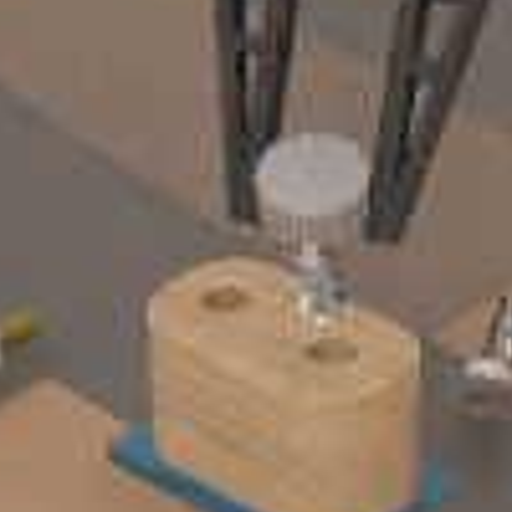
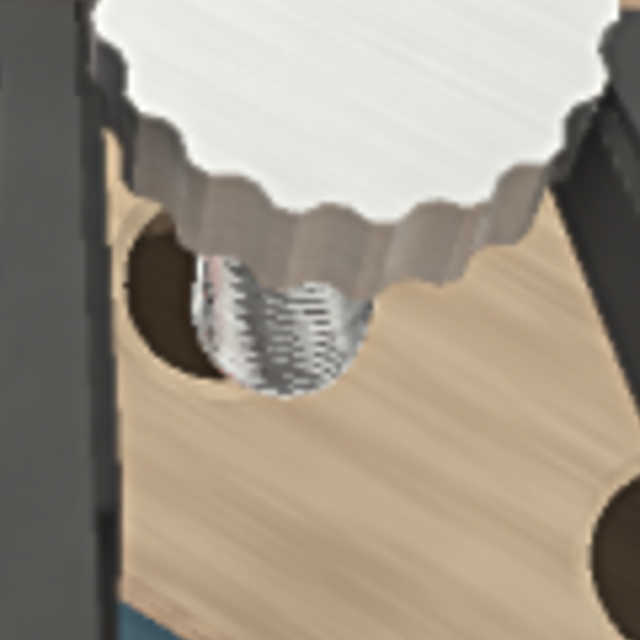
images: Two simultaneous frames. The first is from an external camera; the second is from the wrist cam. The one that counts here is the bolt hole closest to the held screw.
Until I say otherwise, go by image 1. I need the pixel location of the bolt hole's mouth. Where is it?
(330, 347)

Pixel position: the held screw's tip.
(321, 305)

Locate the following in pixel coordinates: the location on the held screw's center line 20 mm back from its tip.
(316, 226)

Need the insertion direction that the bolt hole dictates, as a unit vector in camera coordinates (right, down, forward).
[-0.01, 0.81, 0.59]

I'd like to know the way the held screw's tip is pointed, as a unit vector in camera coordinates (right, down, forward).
[0.04, 0.60, 0.80]

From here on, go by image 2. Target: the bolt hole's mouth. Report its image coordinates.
(217, 283)

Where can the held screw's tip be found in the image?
(279, 317)

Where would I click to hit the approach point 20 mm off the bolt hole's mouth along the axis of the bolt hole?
(263, 240)

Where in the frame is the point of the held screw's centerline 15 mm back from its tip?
(308, 178)

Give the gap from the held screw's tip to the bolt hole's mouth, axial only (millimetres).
7

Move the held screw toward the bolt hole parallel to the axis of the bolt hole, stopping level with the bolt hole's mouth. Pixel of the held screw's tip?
(262, 329)

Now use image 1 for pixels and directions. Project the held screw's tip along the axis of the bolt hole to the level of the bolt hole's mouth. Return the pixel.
(321, 339)

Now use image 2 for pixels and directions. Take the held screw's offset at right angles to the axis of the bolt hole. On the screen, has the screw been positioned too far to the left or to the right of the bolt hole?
It has been positioned too far to the right.

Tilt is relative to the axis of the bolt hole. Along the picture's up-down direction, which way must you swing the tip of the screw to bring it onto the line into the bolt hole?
Upward

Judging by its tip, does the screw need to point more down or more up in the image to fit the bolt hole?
up

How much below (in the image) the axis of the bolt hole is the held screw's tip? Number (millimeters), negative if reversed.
2

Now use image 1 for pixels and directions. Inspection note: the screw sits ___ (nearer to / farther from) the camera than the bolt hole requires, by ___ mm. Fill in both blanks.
Farther from, 2 mm
